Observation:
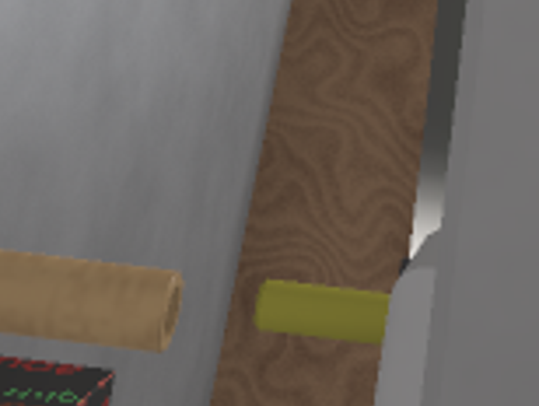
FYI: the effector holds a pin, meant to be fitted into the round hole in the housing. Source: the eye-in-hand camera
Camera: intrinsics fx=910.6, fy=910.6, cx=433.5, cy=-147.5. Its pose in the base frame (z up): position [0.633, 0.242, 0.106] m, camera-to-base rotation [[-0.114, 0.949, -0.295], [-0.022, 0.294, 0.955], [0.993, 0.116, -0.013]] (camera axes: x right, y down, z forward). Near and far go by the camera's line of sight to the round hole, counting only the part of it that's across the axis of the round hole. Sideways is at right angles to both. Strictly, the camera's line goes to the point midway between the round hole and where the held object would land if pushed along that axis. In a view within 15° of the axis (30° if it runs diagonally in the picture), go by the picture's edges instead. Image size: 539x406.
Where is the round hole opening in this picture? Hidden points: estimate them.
[172, 311]

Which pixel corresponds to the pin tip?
[258, 303]

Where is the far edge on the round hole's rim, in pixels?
[177, 312]

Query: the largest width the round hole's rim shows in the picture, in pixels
56 px

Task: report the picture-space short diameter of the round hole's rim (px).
10 px

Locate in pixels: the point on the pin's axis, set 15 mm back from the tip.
[366, 316]

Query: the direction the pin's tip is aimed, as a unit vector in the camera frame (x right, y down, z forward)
[-0.99, -0.12, 0.01]

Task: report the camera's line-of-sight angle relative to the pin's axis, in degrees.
83°

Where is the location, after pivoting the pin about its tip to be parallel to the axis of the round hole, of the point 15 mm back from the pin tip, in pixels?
[366, 316]

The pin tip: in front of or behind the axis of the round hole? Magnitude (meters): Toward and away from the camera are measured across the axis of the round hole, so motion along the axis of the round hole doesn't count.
Can't tell exactly from this view: probably between 0.0050 m in front and 0.0050 m behind. I'd look again from closer, or from another side.

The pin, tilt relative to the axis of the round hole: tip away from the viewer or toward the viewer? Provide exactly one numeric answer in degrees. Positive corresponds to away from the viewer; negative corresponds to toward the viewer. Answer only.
0

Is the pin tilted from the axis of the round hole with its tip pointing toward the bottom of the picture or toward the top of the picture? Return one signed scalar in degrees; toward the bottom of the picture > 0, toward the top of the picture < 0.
0

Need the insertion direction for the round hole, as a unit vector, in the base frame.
[0.00, 0.00, -1.00]

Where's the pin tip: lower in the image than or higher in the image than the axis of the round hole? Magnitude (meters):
higher, 0.0023 m

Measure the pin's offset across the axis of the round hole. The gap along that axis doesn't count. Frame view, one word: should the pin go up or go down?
down

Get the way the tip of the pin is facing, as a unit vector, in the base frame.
[0.00, 0.00, -1.00]

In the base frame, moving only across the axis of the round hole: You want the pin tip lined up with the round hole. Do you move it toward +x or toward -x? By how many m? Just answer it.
+x, 0.0027 m
